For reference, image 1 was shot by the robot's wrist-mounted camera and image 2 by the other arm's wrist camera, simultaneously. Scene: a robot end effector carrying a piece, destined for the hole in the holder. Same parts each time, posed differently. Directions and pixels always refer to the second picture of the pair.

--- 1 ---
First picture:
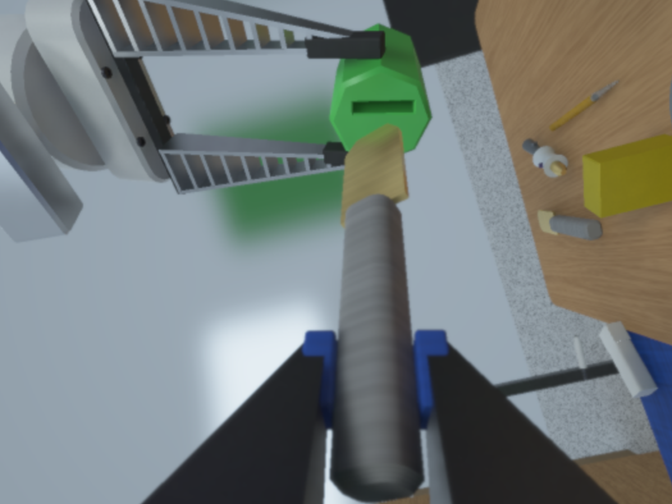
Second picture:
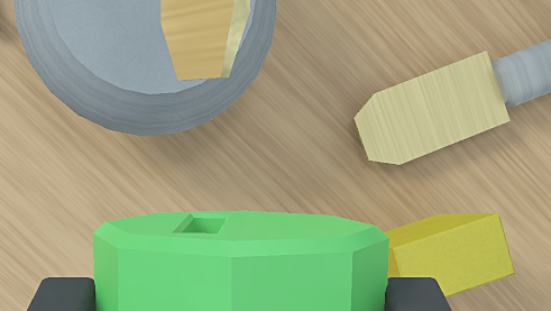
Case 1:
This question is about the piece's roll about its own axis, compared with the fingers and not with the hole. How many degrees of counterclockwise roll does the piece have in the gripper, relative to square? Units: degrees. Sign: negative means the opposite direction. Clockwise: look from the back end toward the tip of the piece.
31

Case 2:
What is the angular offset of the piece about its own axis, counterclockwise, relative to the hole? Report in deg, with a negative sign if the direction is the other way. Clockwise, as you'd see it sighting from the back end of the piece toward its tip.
31

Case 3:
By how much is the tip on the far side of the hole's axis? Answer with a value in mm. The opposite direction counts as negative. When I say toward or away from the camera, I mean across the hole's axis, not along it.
-4.4

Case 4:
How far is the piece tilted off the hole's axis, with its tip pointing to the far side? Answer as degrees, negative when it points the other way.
0

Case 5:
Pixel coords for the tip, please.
[202, 79]

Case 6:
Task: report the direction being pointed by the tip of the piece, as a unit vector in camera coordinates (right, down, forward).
[-0.01, 0.98, 0.19]

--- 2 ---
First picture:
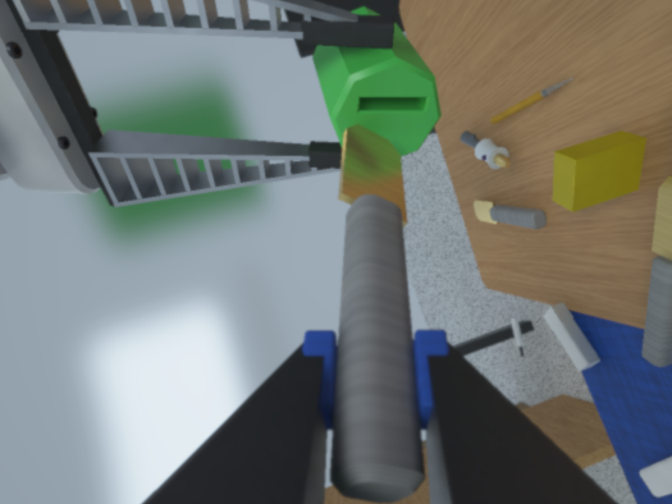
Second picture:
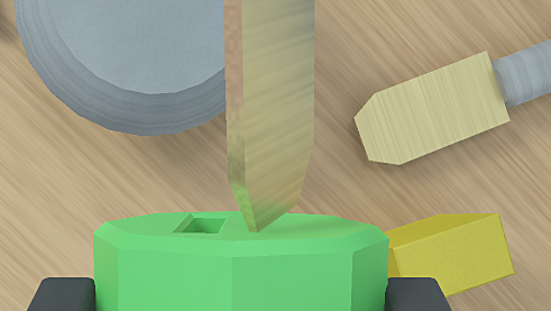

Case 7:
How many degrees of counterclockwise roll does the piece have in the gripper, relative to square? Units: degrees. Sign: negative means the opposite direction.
-31

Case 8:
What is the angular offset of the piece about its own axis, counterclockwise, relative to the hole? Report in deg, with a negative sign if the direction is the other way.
-24

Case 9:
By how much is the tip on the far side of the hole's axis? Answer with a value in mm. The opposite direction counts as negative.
-7.2

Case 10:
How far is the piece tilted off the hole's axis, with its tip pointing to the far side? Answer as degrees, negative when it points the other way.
12

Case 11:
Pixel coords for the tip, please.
[274, 217]

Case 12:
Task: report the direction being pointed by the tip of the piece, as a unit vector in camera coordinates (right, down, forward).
[0.02, 0.92, 0.40]

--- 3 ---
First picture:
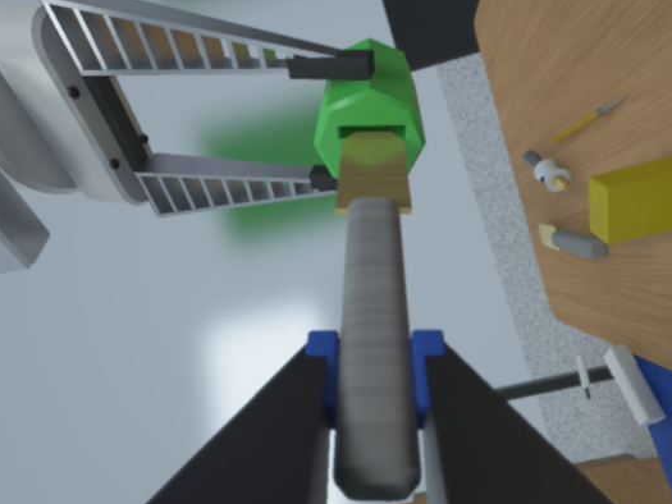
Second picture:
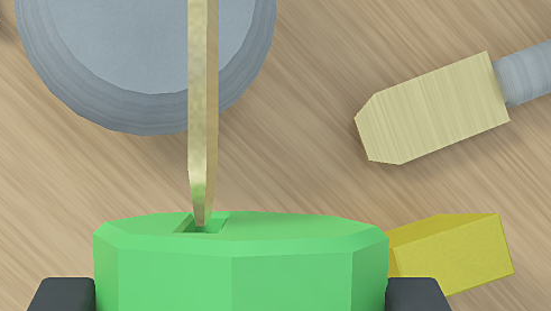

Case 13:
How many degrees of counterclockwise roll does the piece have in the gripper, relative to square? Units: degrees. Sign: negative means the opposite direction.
0

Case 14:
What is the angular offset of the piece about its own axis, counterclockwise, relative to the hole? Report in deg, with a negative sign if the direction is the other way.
0

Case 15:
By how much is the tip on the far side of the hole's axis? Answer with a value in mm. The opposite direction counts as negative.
0.0

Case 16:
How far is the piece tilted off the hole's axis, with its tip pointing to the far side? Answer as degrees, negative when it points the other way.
0

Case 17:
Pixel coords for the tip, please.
[203, 221]

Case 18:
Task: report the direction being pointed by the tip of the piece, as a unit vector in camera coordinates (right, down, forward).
[-0.01, 0.98, 0.19]

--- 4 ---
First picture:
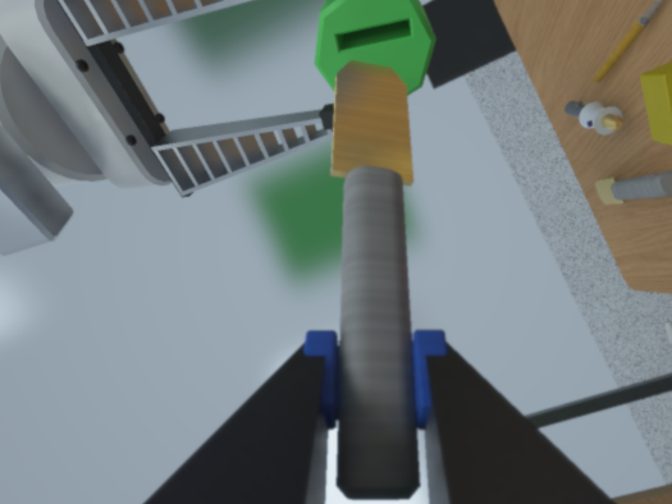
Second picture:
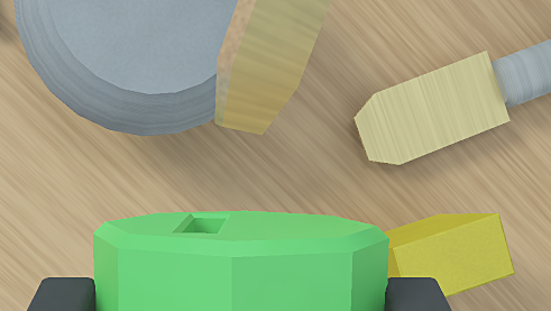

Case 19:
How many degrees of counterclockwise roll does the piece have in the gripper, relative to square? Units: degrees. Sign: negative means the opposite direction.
-14

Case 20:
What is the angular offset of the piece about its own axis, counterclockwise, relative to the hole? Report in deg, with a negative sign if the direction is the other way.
-24

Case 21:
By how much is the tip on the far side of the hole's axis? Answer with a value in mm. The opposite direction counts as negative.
-2.2

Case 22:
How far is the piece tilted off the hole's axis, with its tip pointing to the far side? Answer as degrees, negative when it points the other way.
4

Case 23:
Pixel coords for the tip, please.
[239, 129]

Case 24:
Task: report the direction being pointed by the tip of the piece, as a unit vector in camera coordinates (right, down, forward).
[-0.36, 0.90, 0.24]

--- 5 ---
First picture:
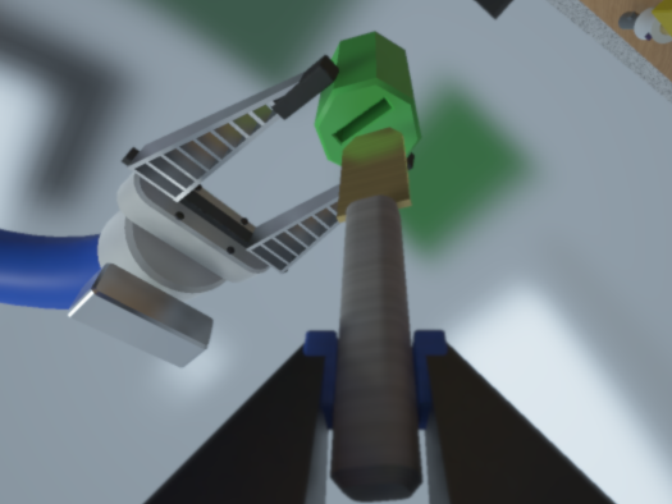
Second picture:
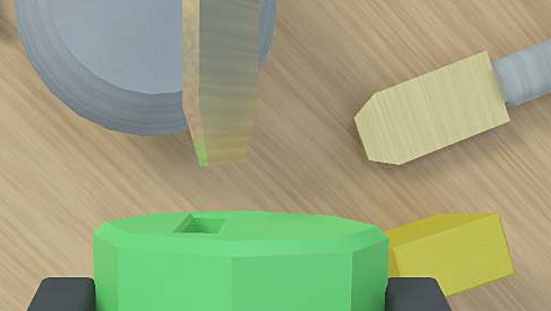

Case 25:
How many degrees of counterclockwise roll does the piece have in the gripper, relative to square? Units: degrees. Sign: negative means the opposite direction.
17

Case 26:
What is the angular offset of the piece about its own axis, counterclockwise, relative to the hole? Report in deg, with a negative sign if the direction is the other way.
-20

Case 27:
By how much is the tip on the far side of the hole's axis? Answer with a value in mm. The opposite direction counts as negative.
2.8

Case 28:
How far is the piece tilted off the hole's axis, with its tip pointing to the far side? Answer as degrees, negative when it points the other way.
0

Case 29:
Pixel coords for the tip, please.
[222, 164]

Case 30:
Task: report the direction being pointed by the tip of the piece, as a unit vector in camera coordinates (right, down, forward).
[-0.01, 0.98, 0.19]

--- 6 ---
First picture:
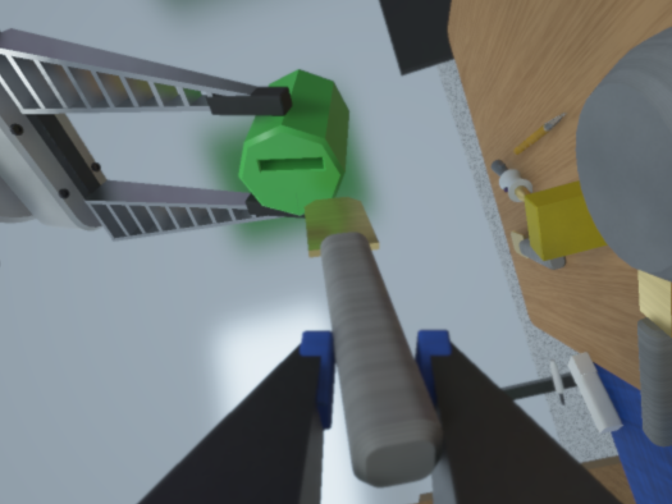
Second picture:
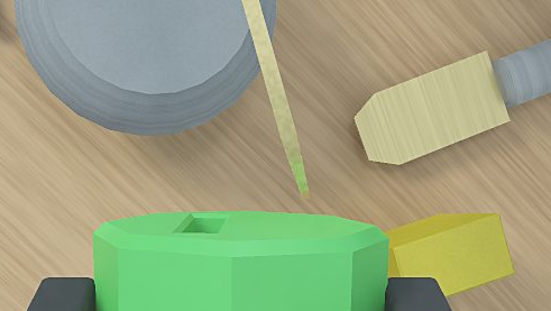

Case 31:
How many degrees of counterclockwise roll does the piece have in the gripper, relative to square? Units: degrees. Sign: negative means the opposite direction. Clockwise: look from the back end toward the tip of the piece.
2

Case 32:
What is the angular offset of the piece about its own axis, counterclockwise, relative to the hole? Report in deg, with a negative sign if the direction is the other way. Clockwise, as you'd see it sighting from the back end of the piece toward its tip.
-1

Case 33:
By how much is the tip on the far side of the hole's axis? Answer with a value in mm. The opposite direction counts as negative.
13.4

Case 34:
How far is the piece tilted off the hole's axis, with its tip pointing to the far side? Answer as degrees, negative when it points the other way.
-12

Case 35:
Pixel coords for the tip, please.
[305, 195]

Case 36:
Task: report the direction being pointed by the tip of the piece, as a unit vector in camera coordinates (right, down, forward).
[0.27, 0.96, -0.02]
